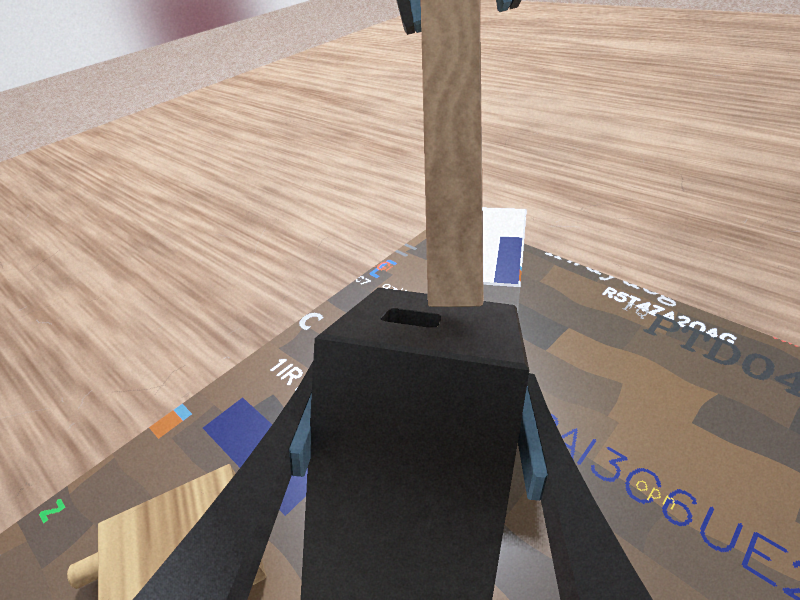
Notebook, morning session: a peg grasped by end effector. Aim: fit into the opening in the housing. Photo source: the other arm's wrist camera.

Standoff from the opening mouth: 3.3 mm

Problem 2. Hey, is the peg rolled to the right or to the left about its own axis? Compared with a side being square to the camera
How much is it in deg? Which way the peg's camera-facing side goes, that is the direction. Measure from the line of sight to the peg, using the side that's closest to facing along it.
5° left

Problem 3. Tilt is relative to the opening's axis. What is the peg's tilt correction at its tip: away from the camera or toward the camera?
The tip needs 7° away from the camera.

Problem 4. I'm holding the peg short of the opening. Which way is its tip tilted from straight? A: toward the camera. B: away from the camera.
A
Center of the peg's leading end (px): (456, 303)
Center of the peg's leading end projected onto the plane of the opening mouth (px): (454, 319)
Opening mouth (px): (412, 317)

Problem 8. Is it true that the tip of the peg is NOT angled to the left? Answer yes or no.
yes

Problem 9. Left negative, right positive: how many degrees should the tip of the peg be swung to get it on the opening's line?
-8°

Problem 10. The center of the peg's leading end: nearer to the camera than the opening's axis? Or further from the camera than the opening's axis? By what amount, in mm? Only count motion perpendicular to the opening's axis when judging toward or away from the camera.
2.2 mm further

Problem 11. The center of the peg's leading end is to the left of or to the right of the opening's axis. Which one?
Right

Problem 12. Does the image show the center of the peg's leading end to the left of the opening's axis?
No
